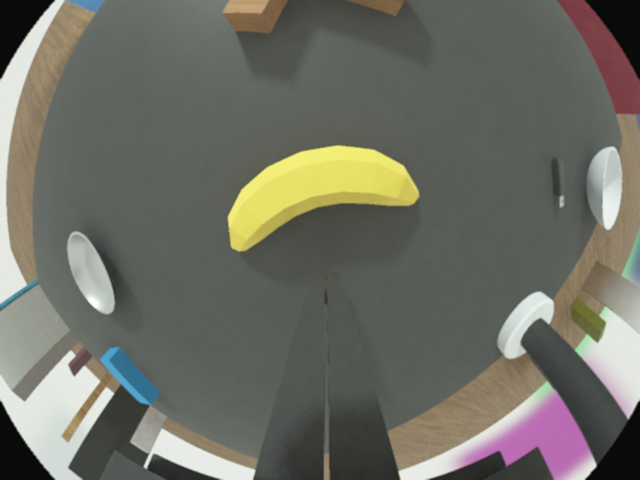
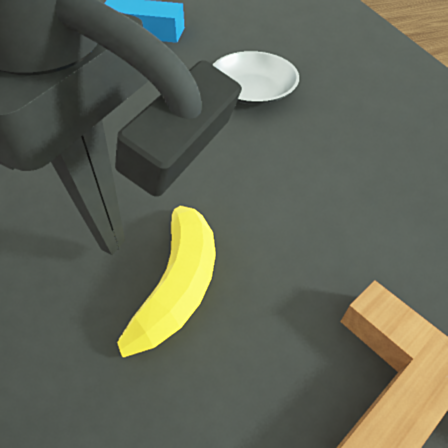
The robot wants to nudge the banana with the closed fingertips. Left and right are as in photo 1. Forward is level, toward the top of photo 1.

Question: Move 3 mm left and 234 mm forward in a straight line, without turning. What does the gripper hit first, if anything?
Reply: The banana
